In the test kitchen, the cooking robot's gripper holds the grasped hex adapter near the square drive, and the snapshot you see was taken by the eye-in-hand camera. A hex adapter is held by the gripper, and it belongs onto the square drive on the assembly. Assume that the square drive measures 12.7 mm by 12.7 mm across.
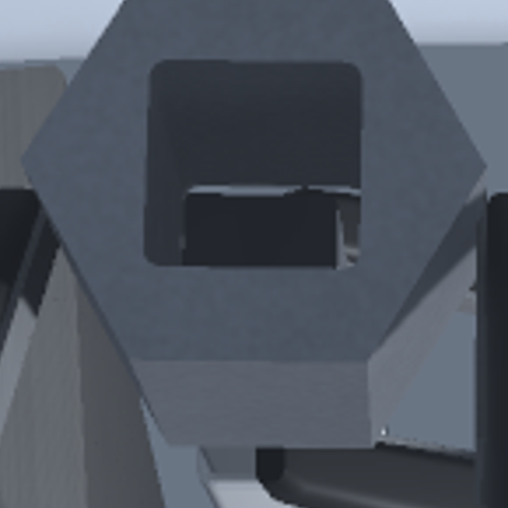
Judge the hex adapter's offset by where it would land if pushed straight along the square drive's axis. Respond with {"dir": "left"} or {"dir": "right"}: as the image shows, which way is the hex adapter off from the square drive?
{"dir": "right"}
